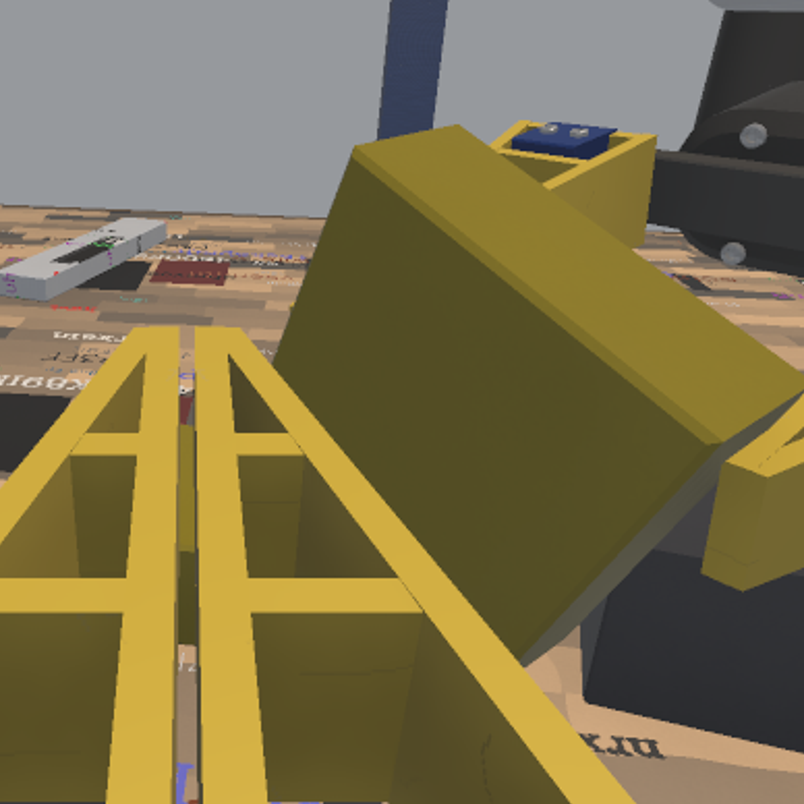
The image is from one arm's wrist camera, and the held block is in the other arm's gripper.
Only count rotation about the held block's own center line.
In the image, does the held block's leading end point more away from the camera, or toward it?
toward

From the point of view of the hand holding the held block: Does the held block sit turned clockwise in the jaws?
no

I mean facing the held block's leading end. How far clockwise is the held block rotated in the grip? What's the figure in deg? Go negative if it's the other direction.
24
